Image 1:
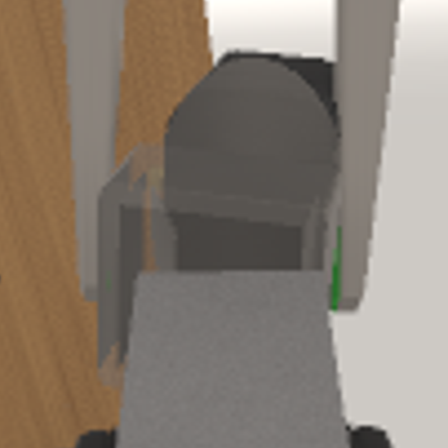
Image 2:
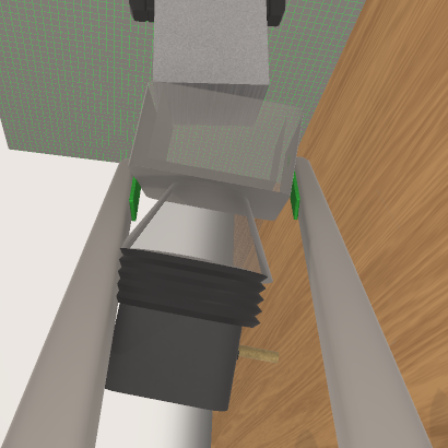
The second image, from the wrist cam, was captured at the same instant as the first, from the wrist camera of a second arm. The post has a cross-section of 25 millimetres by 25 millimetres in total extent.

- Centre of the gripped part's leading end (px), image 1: (206, 302)
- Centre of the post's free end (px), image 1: (231, 353)
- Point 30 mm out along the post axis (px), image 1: (229, 264)
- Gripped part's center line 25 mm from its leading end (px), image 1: (238, 239)
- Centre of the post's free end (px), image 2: (208, 106)
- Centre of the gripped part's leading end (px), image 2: (224, 120)
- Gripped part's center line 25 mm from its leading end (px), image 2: (203, 228)
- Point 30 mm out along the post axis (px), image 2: (209, 232)
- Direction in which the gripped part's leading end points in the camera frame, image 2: [0.18, -0.95, 0.24]
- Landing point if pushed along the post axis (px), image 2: (224, 97)
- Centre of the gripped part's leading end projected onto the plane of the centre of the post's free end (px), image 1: (206, 320)
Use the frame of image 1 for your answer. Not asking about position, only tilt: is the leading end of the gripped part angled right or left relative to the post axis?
Left
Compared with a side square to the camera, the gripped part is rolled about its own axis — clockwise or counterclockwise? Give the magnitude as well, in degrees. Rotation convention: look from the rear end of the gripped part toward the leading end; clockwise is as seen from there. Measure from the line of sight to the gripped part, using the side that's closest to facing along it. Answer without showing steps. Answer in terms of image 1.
Clockwise, 22 degrees
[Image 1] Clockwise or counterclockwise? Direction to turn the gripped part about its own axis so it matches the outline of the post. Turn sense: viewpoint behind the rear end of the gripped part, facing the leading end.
Clockwise
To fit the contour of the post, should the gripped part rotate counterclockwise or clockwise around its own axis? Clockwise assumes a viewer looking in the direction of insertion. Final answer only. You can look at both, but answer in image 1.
Clockwise
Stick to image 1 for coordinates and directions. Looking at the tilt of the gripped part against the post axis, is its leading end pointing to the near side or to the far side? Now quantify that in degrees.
Near side, 2 degrees
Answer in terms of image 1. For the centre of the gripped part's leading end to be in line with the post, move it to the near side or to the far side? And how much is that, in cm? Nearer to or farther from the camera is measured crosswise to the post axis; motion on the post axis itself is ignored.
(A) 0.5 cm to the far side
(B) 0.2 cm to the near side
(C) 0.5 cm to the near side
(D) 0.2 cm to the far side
A
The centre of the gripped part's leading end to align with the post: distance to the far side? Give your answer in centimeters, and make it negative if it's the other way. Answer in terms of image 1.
+0.5
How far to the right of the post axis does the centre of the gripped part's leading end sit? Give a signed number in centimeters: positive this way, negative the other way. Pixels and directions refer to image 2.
+0.4
